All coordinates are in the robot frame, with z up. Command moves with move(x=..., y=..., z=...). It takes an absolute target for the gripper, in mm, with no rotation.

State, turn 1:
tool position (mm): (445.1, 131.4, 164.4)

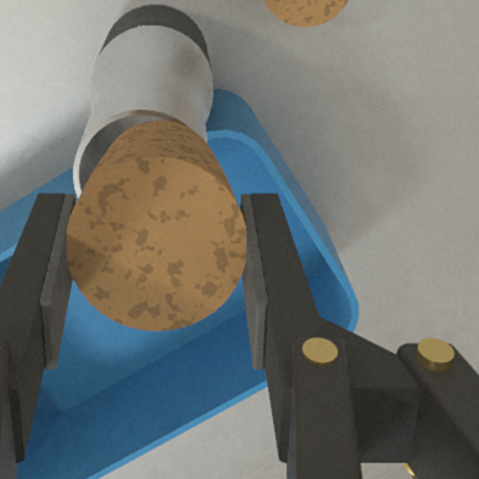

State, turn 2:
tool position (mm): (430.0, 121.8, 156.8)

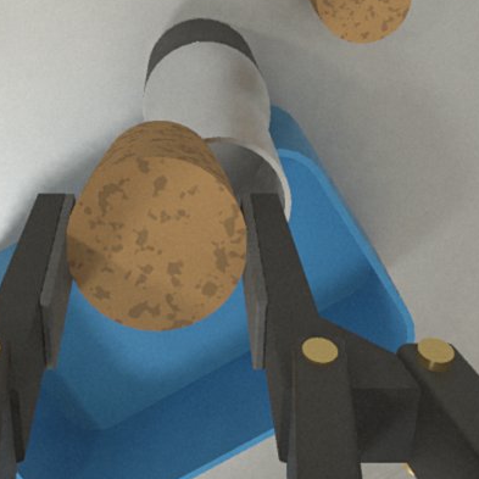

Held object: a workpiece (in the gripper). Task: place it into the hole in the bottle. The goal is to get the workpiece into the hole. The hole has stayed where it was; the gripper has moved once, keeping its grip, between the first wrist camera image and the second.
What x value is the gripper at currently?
430.0
